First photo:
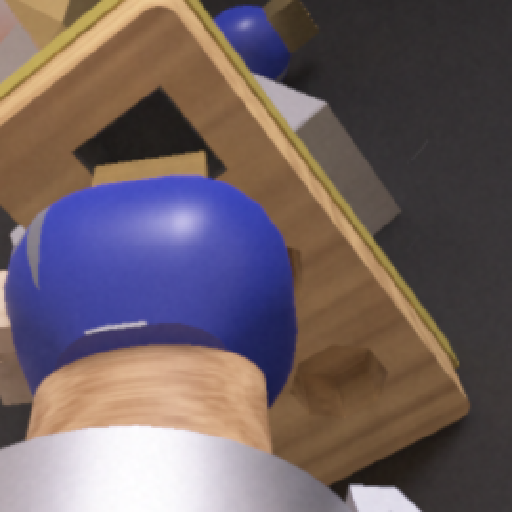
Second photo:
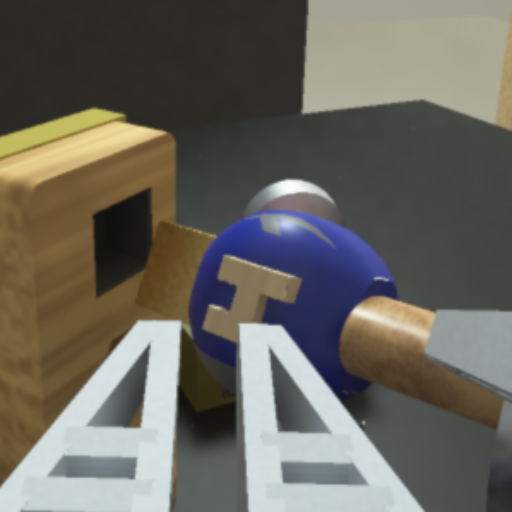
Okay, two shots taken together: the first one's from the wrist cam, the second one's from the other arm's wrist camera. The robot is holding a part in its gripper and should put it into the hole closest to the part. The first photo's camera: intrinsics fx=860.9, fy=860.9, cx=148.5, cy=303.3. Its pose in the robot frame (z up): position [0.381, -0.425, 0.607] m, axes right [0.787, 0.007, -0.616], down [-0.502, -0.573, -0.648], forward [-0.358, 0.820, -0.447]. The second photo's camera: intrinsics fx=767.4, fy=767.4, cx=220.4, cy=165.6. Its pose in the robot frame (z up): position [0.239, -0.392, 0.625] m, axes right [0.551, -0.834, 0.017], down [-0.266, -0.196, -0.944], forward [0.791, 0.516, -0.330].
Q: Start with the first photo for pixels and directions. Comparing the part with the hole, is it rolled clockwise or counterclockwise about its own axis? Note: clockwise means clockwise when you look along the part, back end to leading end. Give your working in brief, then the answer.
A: Across its leading end, its midline runs from [109, 211] to [209, 198]
Matched to the hole, that would run from [119, 231] to [200, 177]
So it's rolled about 28° clockwise
=> clockwise
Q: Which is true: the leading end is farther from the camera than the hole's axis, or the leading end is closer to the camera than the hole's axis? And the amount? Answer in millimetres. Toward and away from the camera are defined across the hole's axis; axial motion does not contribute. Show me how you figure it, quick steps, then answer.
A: The first photo: leading end at [158, 204], hole at [150, 161]
The second photo: leading end at [170, 266], hole at [124, 241]
Let g be the gap along the axis, d the offset away from the first photo's camera, and s the offset to the right in the first photo
s ≈ 1.2 mm
In the first photo it looks 6.4 mm out along the axis: 0.42 g + 0.91 d - 0.01 s = 6.4
In the second photo it looks 9.7 mm out along the axis: 0.81 g - 0.06 d + 0.58 s = 9.7
Solving: g = 11.3 mm, d = 1.9 mm
=> 1.9 mm farther
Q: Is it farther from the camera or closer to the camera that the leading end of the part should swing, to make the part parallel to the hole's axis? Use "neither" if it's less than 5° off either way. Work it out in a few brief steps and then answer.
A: Leading end at [158, 204]
50 mm back along its center line: [145, 449]
If it were straight, that would be at [164, 441]
The difference has a component of 8.4 px farther from the camera
At about 7.27 px/mm, that's 8.4 / 7.27 = 1.2 mm
Its back end leans asin(1.2 / 50) = 1° that way, so its leading end points closer to the camera
=> neither
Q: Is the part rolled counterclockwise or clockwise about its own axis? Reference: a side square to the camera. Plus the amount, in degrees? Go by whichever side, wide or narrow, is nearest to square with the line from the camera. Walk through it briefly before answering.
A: Across its leading end, its midline runs from [109, 211] to [209, 198]
Square to the camera, that would run from [108, 202] to [209, 207]
So it's rolled about 12° counterclockwise
=> 12° counterclockwise
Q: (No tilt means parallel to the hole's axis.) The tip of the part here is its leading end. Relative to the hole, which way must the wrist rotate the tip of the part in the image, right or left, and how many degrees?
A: Left, 2 degrees
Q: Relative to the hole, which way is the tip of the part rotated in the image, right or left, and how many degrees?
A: Right, 2 degrees
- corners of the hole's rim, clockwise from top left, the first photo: [76, 152], [159, 90], [223, 169], [141, 225]
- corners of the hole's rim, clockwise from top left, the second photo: [94, 215], [149, 189], [150, 263], [98, 294]
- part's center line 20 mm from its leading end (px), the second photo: [258, 296]
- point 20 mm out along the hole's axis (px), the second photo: [209, 267]
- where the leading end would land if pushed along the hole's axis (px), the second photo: [124, 251]
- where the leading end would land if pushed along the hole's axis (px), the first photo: [158, 171]
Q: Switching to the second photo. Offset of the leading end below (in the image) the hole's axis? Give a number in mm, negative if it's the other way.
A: 2.0
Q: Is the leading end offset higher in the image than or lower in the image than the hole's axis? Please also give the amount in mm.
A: 2.0 mm lower
